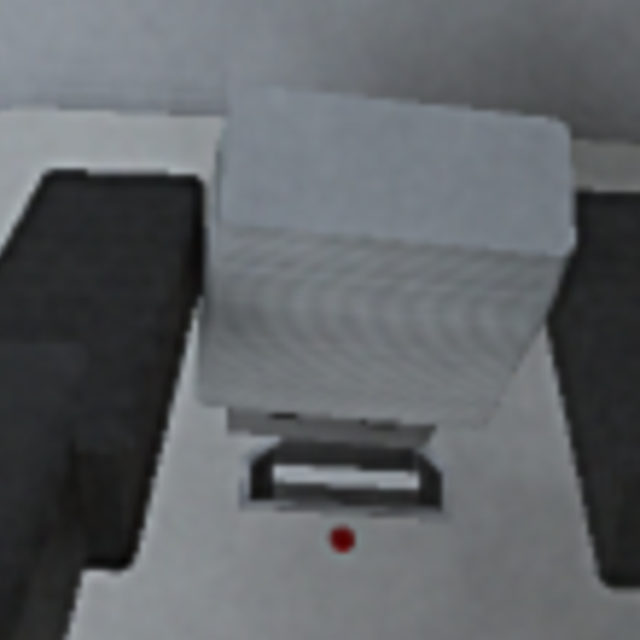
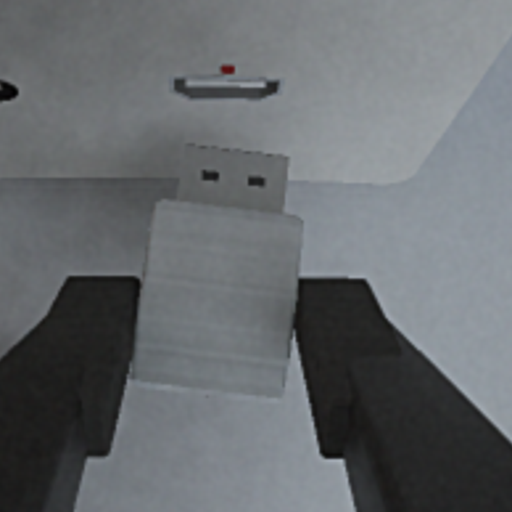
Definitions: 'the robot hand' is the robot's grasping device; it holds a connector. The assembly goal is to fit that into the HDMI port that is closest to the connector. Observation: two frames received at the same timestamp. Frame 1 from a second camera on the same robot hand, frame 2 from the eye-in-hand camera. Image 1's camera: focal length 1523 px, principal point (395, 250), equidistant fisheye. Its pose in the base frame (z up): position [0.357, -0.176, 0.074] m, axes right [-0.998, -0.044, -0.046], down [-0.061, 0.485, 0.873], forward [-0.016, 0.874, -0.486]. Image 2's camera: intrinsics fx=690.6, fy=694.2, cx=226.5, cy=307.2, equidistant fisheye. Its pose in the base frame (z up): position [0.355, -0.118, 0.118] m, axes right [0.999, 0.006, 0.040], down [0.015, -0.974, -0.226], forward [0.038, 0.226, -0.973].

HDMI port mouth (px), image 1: (346, 473)
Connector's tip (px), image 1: (327, 413)
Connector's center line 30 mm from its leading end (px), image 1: (394, 189)
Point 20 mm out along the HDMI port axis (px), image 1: (351, 364)
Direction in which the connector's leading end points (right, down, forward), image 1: [-0.16, 0.49, 0.86]
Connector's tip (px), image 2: (236, 156)
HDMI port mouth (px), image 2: (226, 88)
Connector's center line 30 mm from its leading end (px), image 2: (208, 376)
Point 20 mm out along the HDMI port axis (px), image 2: (225, 220)
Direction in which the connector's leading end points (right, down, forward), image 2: [0.12, -0.97, 0.21]
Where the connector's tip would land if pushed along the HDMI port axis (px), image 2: (236, 90)
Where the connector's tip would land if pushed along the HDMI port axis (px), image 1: (326, 465)
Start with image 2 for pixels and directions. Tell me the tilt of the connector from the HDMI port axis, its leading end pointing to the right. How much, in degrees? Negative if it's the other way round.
+7
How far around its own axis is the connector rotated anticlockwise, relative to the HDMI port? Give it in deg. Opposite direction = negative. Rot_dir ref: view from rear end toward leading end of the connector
+1
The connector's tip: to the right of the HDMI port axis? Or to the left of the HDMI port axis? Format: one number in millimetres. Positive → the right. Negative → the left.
+1.5
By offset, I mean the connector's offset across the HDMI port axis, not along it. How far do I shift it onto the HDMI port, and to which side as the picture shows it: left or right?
1.5 mm to the left
